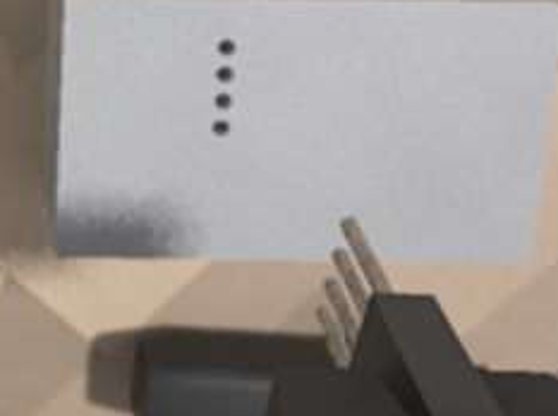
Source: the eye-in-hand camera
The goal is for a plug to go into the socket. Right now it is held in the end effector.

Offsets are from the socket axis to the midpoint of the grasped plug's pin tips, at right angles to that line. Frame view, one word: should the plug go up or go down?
up
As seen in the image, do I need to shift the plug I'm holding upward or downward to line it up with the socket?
upward
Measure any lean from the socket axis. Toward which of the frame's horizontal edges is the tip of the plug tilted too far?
Toward the top edge
